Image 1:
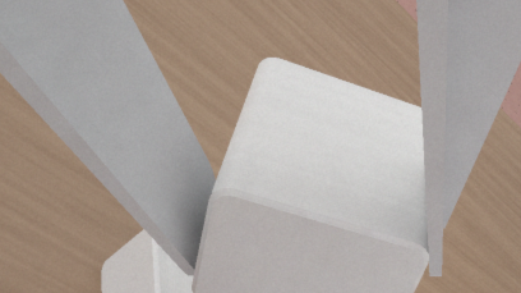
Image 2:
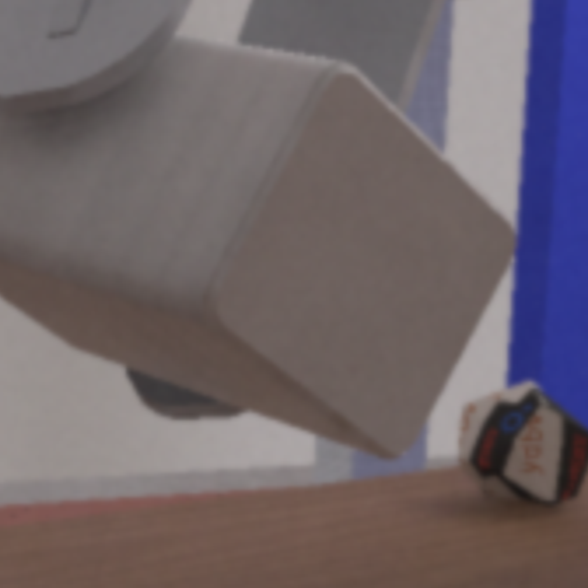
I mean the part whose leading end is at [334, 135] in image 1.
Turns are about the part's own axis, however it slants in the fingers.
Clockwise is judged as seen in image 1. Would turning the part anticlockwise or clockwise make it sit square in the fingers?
Anticlockwise

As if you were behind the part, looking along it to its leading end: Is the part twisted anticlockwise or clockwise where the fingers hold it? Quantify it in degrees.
21 degrees clockwise

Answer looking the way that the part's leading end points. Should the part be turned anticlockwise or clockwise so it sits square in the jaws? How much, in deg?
21 degrees anticlockwise

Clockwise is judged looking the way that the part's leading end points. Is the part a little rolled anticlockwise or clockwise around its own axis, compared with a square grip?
Clockwise

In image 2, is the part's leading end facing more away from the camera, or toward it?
Toward
